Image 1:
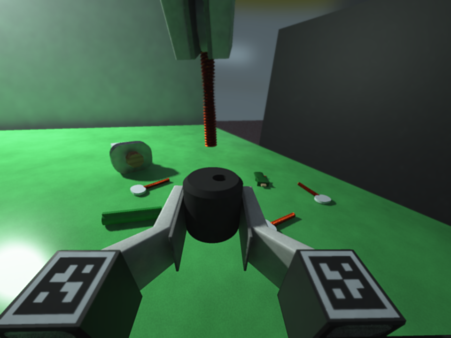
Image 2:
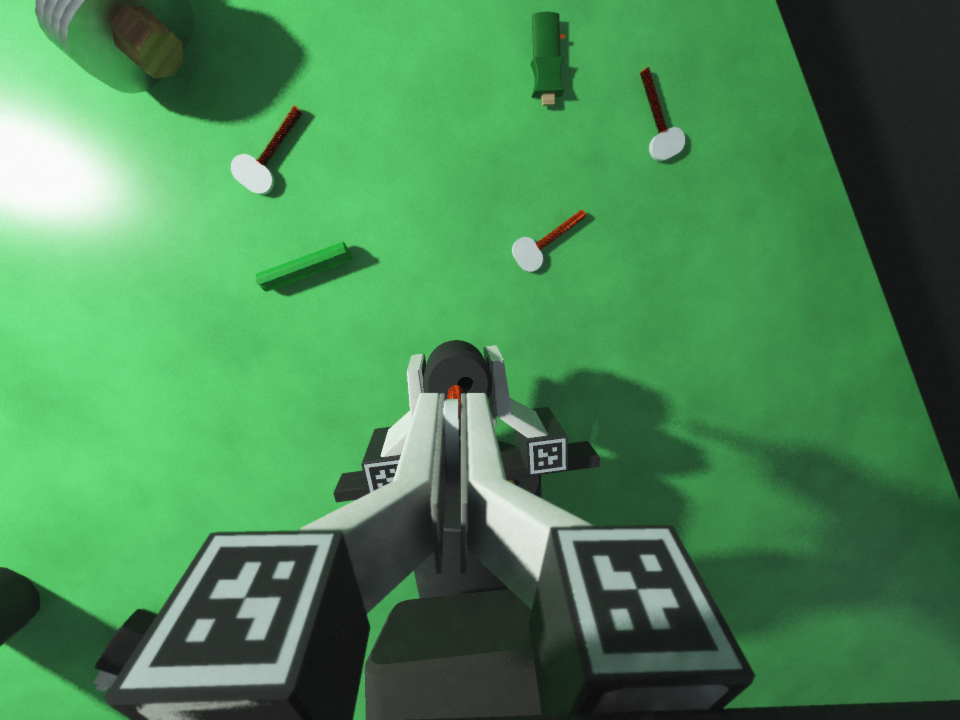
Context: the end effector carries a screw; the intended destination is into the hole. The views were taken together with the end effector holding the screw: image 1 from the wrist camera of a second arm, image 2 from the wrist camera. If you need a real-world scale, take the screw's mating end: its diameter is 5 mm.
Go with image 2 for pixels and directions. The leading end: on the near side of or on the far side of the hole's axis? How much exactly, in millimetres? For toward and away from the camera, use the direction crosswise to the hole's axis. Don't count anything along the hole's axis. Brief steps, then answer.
Image 2: leading end at (455, 391), hole at (465, 385)
Image 1: leading end at (211, 145), hole at (219, 177)
Let g be the gap along the axis, d the offset away from image 2's camera, and s the offset to the right in image 2
s ≈ -3.7 mm
In image 2 it looks 1.6 mm out along the axis: 0.28 g + 0.96 d + 0.05 s = 1.6
In image 1 it looks 12.8 mm out along the axis: 0.89 g - 0.46 d + 0.02 s = 12.8
Solving: g = 13.4 mm, d = -2.1 mm
=> near side, 2.1 mm
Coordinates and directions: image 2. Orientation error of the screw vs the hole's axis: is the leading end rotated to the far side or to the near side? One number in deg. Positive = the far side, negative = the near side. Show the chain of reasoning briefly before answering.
Leading end at (455, 391)
30 mm back along its center line: (453, 428)
If it were straight, that would be at (459, 428)
The difference has a component of 0.7 px to the near side
At about 3.87 px/mm, that's 0.7 / 3.87 = 0.2 mm
Its tail end leans asin(0.2 / 30) = 0° that way
=> 0
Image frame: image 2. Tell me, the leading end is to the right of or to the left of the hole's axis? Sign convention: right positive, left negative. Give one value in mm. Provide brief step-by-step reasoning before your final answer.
Leading end at (455, 391), hole at (465, 385)
Gap along the axis ≈ 13.4 mm
Pushed straight in, it lands at (454, 381)
Its miss has a component of 10.3 px left
Scale that way ≈ 2.76 px/mm
Offset = 10.3 / 2.76 = 3.7 mm
=> -3.7
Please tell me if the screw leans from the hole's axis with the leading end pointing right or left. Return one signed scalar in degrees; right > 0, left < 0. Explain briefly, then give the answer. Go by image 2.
Leading end at (455, 391)
30 mm back along its center line: (453, 428)
If it were straight, that would be at (459, 428)
The difference has a component of 5.4 px left
At about 4.15 px/mm, that's 5.4 / 4.15 = 1.3 mm
Its tail end leans asin(1.3 / 30) = 2° that way, so its leading end points right
=> 2
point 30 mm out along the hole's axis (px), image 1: (221, 101)
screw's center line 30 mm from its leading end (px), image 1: (207, 55)
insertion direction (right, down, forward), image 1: [-0.03, 0.91, 0.42]
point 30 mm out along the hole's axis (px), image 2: (471, 414)
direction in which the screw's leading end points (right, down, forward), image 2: [-0.04, -0.21, 0.98]
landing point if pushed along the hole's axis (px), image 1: (210, 175)
